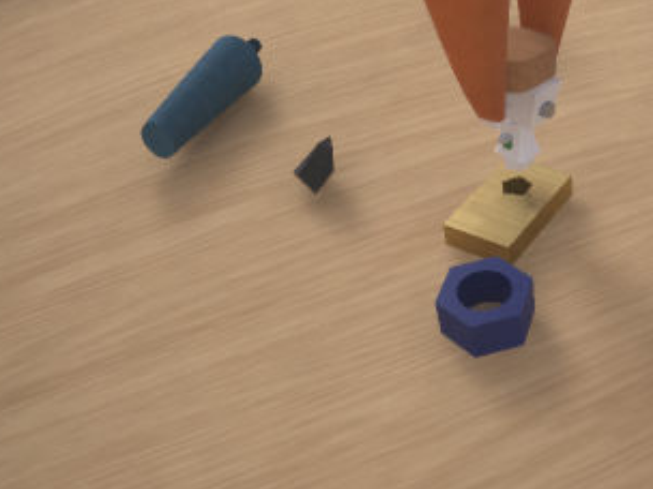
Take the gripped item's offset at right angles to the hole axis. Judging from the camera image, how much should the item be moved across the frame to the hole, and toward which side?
1.2 mm toward the left
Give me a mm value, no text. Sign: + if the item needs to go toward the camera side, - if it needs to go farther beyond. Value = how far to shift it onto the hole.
3.9
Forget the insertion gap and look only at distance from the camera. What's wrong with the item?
Too far from the camera.
